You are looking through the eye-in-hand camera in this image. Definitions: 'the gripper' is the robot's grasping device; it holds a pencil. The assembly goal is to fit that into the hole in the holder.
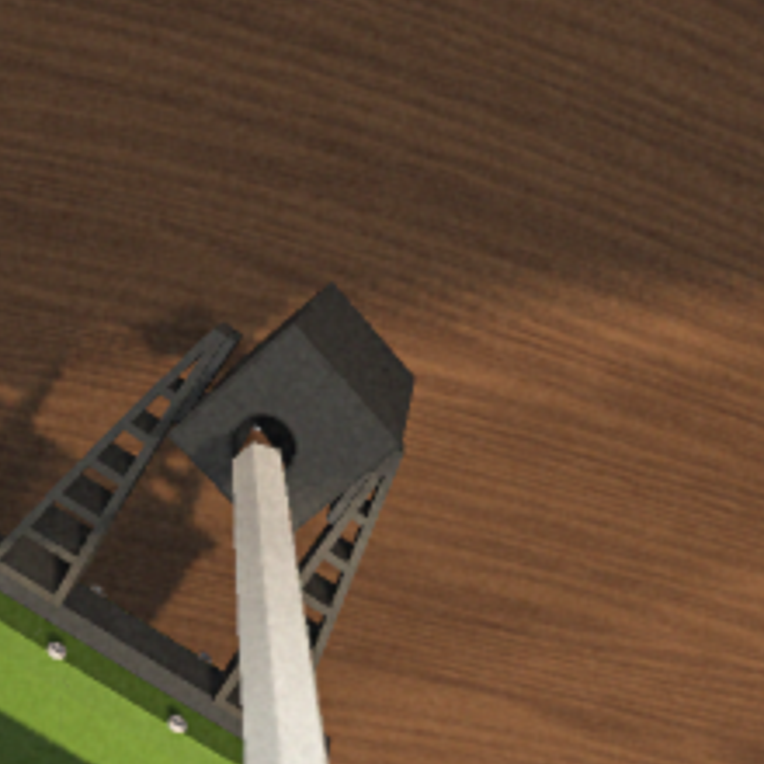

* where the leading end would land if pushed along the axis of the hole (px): (257, 425)
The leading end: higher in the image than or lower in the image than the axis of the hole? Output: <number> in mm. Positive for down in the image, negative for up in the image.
-4.8
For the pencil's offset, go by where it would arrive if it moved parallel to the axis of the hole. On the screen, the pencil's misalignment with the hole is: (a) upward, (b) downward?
(a) upward
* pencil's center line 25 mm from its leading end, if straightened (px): (231, 463)
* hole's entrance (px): (262, 447)
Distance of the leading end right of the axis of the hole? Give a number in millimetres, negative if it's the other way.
-0.7
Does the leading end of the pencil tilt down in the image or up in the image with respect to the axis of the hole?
up
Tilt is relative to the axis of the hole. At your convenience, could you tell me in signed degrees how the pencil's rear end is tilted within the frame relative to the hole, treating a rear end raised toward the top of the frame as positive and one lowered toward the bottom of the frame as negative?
-5°
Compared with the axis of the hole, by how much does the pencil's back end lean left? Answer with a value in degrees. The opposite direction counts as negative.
-11
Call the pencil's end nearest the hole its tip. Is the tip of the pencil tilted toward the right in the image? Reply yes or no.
no
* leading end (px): (255, 428)
